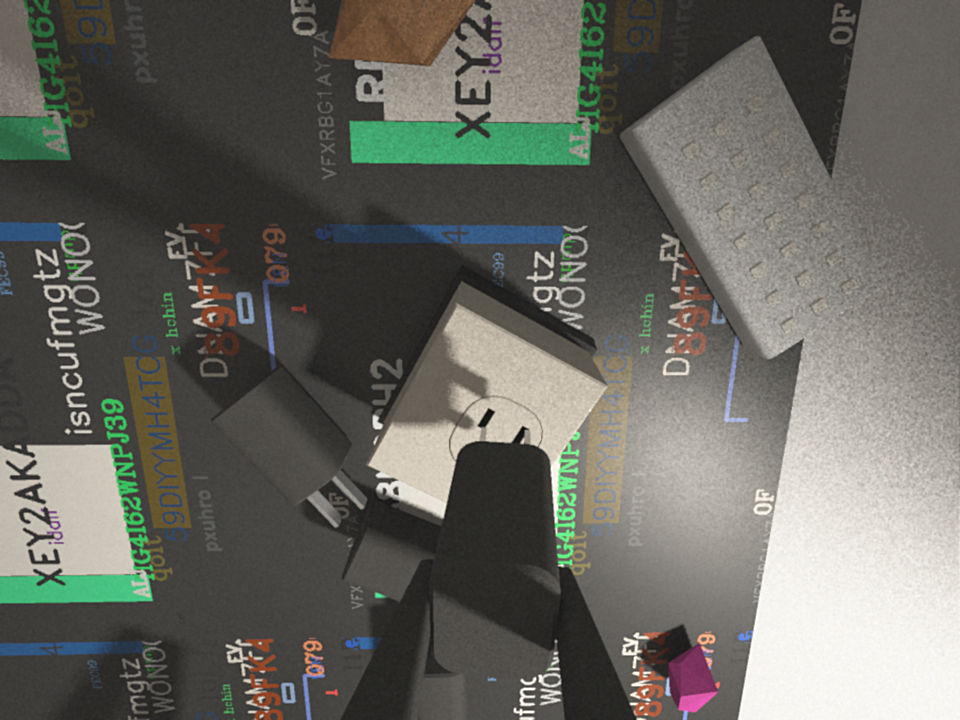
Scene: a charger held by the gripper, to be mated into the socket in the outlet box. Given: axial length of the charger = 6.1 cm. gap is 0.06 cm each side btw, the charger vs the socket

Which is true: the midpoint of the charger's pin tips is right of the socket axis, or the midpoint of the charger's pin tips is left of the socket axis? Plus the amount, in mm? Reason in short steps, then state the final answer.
Tip at x=504, y=452, socket at x=495, y=439
Gap along the axis ≈ 15.1 mm
Pushed straight in, it lands at x=503, y=428
Its miss has a component of 8.2 px right
Scale that way ≈ 3.07 px/mm
Offset = 8.2 / 3.07 = 2.7 mm
Answer: right, 2.7 mm
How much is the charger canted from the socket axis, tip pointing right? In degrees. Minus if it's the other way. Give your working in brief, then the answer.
Tip at x=504, y=452
50 mm back along its center line: x=495, y=583
If it were straight, that would be at x=511, y=573
The difference has a component of 16.7 px left
At about 4.81 px/mm, that's 16.7 / 4.81 = 3.5 mm
Its rear end leans asin(3.5 / 50) = 4° that way, so its tip points right
Answer: +4
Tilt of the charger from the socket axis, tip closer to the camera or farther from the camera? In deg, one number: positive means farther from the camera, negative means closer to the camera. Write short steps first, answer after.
If it were straight, the charger would be seen about 30° from end-on
It's seen about 33° from end-on
Its rear end leans 33 - 30 = 3° farther from the camera, so its tip points closer to the camera
Answer: -3
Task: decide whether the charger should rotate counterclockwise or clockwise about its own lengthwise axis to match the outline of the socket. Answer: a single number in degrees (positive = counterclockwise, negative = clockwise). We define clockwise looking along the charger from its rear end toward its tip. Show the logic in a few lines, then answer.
Across its tip, its midline runs from x=480, y=450 to x=528, y=453
Matched to the socket, that would run from x=483, y=441 to x=525, y=463
So it's rolled about 28° counterclockwise
Answer: -28
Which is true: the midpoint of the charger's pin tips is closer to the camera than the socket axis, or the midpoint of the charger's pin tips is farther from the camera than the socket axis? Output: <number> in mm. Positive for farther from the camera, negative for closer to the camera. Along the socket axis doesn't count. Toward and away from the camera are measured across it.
-3.9
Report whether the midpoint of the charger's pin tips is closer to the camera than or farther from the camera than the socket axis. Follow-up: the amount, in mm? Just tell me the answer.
closer, 3.9 mm
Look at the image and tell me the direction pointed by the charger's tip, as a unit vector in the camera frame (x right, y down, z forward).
[0.08, -0.39, 0.92]
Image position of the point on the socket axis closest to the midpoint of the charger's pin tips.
x=496, y=464
